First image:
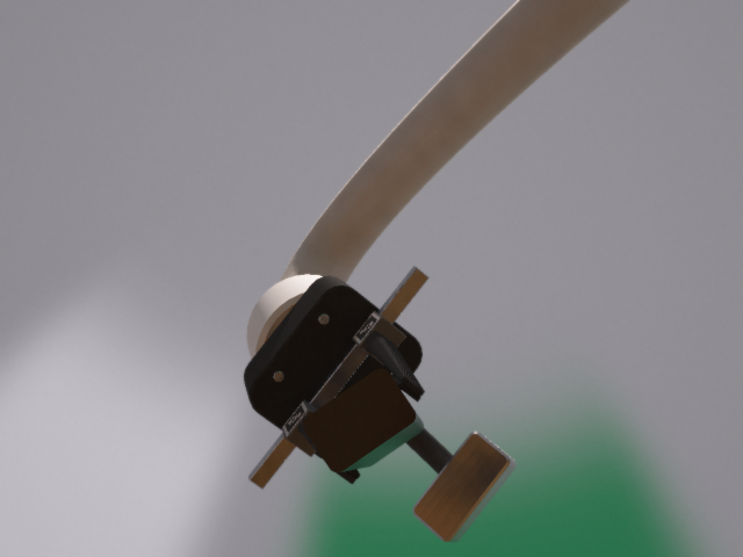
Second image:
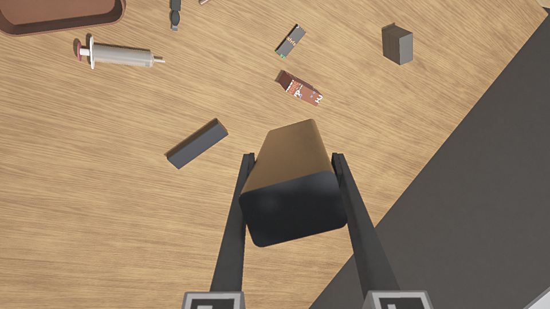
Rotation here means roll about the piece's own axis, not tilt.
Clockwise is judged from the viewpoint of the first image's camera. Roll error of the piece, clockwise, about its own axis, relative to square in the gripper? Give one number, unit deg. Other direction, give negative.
+17

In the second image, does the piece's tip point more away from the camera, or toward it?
Away
